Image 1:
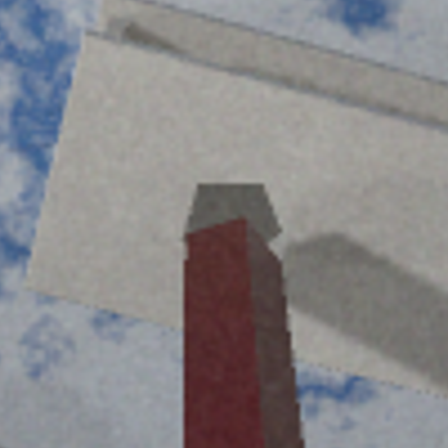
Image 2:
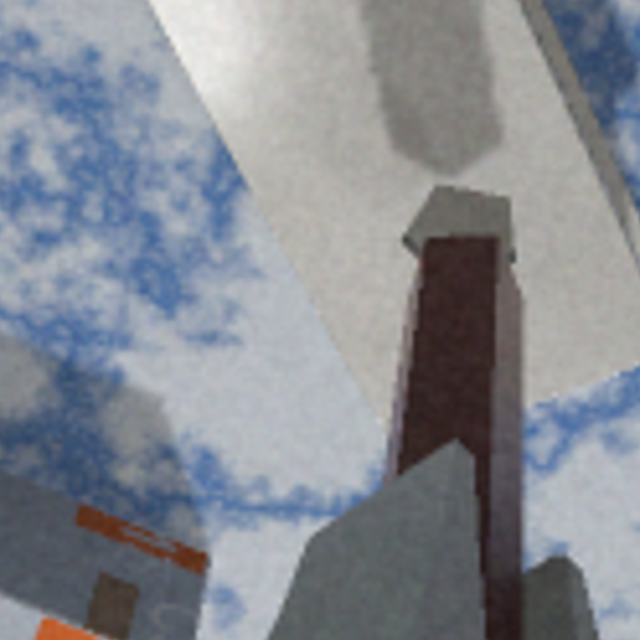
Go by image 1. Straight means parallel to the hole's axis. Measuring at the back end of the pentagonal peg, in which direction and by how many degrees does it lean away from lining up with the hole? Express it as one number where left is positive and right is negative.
-4°
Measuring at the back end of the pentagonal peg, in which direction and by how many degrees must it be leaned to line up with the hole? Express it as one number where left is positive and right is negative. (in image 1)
+4°
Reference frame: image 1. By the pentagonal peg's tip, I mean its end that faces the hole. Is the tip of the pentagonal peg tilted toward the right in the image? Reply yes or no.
no
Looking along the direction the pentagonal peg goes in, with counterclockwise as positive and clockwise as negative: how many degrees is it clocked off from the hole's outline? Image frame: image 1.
15°
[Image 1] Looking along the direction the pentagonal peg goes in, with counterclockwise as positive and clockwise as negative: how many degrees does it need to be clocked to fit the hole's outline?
-15°
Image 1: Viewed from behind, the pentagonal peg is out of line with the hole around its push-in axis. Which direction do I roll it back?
Clockwise
